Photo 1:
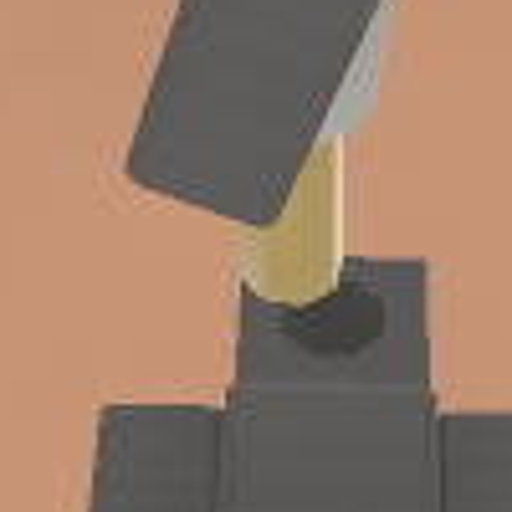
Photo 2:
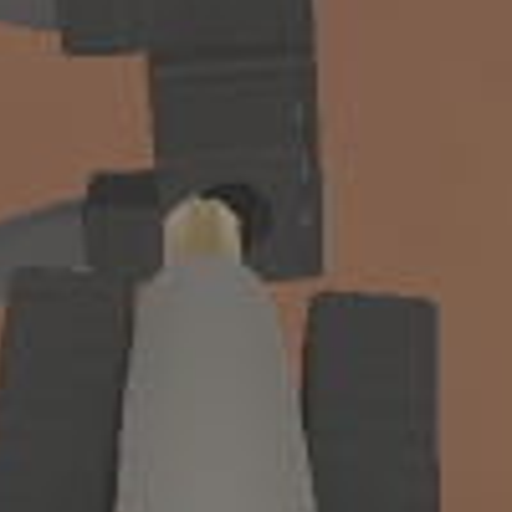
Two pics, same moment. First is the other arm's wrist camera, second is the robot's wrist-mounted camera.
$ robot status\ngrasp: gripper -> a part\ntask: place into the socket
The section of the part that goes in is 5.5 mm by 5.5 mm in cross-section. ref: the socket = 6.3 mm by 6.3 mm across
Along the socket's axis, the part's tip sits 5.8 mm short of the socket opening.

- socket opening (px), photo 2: (233, 217)
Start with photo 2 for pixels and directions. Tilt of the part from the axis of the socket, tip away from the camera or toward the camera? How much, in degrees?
away, 1°
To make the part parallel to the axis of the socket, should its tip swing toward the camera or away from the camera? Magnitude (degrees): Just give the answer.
toward, 1°
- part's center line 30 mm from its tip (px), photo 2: (212, 445)
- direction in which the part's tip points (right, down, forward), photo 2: [0.03, -0.52, 0.85]
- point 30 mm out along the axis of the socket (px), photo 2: (227, 431)
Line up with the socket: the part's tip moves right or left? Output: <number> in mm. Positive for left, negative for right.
-2.5
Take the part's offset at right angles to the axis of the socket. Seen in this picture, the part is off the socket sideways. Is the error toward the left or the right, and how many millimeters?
Toward the left, 2.5 mm
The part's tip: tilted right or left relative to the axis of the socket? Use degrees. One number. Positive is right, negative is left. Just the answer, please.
-3
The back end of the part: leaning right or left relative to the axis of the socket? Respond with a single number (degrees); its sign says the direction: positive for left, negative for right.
-3
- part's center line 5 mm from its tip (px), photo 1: (290, 205)
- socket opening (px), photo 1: (333, 317)
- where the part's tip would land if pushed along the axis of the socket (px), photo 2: (203, 192)
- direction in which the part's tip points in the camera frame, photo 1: [0.06, 0.69, 0.73]
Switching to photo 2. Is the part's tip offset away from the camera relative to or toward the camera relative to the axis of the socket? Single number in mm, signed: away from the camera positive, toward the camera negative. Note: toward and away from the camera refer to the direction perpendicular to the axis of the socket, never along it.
-2.2
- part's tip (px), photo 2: (201, 227)
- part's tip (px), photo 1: (292, 273)
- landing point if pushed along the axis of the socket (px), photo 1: (291, 343)
